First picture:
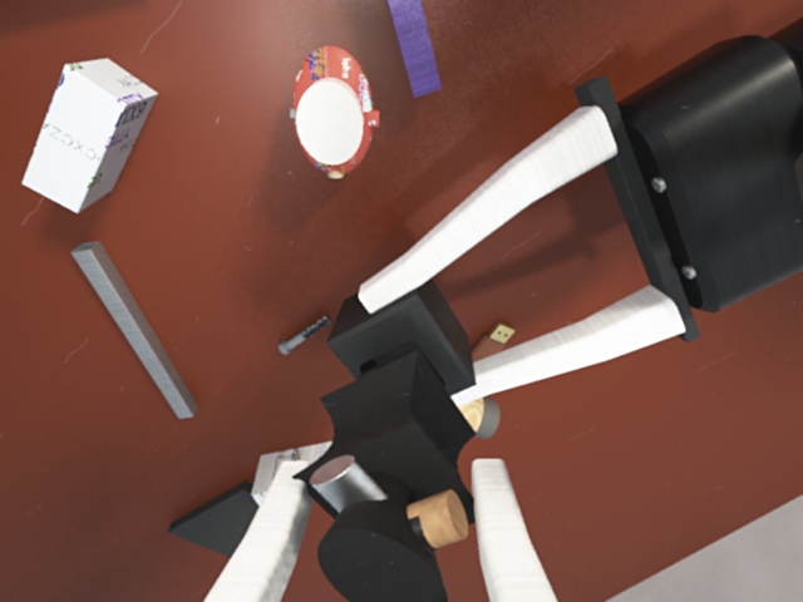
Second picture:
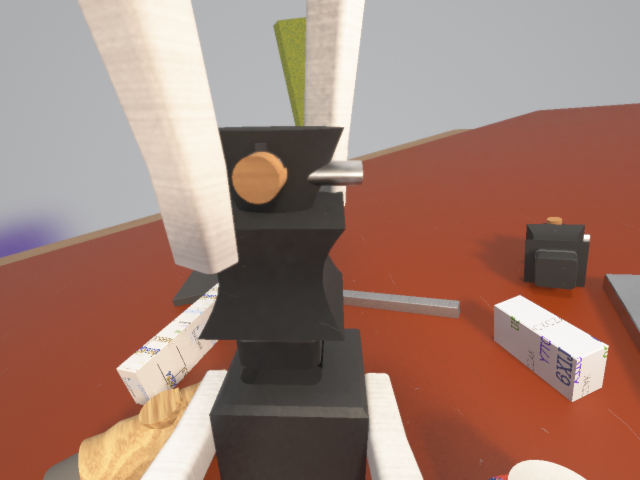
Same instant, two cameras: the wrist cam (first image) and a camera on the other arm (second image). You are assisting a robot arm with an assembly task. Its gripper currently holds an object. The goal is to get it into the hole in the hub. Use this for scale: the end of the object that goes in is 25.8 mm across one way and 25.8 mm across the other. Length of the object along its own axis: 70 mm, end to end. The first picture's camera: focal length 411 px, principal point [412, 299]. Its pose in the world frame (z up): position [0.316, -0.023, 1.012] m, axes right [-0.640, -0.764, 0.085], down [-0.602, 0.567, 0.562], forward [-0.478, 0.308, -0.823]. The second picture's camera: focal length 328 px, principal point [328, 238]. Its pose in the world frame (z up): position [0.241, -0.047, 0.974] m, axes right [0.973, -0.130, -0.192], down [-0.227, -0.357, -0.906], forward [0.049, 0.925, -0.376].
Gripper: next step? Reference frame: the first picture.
It's lined up and straight, so slide it straight in.
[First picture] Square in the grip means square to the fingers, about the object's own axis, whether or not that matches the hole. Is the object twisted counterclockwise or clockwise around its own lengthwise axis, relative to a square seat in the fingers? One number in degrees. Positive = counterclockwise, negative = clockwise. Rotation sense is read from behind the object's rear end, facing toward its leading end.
28.3
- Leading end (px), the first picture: [401, 385]
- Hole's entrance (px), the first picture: [402, 377]
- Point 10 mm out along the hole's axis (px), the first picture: [401, 393]
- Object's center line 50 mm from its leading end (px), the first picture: [391, 502]
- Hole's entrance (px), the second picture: [285, 355]
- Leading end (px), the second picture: [284, 343]
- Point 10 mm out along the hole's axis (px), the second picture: [284, 332]
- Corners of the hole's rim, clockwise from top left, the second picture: [256, 331], [324, 332], [321, 385], [237, 384]
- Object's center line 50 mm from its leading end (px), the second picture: [274, 202]
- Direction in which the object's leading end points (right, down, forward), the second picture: [0.01, 0.93, 0.36]
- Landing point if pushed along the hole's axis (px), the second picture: [285, 355]
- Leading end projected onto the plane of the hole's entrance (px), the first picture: [402, 377]
